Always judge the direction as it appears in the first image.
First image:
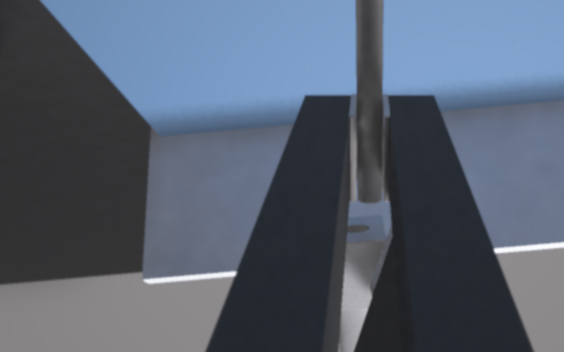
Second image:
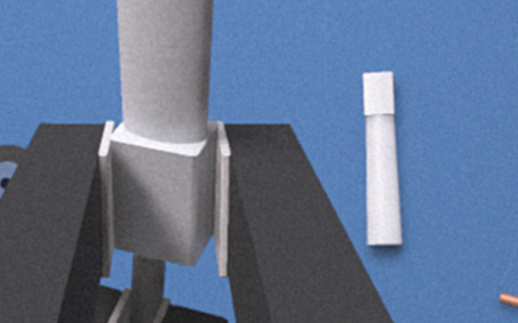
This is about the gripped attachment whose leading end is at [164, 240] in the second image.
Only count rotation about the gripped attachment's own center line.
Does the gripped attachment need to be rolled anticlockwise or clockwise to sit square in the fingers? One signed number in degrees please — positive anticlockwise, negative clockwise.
-21.3
